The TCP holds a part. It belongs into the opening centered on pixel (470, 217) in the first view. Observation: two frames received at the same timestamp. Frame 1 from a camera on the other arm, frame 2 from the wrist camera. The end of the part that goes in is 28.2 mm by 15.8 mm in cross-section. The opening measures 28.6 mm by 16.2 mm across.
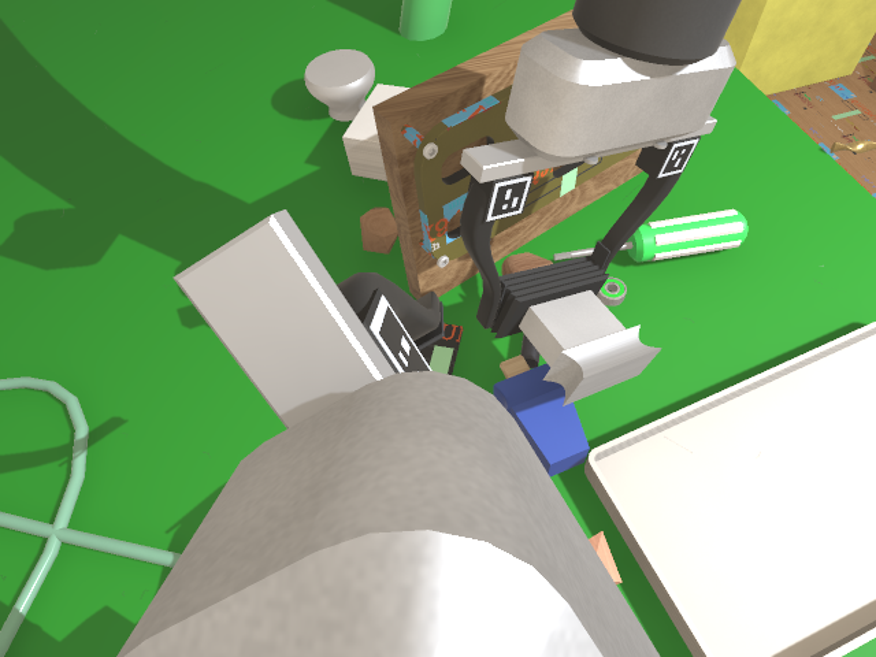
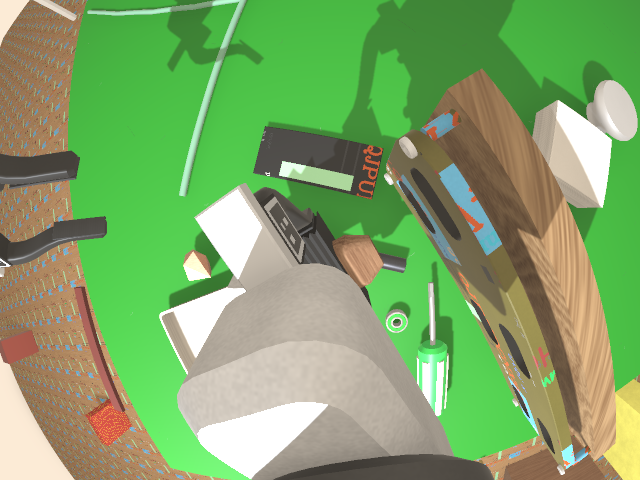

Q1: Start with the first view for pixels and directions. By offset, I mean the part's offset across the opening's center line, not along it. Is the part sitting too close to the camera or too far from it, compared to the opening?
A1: Too far
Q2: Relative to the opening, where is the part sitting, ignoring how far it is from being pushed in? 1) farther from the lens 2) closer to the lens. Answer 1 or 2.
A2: 1
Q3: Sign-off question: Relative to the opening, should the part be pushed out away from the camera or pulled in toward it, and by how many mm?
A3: In toward the camera, 14.7 mm
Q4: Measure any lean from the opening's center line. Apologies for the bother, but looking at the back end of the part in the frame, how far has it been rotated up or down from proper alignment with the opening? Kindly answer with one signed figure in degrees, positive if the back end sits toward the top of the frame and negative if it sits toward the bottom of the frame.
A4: -6°
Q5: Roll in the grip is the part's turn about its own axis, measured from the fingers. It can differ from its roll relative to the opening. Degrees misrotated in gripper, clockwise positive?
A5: +6°
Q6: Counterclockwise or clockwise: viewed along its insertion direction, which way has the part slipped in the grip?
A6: It has slipped clockwise in the grip.
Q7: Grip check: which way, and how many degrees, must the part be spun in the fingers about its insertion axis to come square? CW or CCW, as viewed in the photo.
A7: CCW 6°
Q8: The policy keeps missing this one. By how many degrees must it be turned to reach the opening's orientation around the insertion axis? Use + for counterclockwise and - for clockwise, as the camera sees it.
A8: 21°
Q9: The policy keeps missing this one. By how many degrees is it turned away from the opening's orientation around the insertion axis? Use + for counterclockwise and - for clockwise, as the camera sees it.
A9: -21°
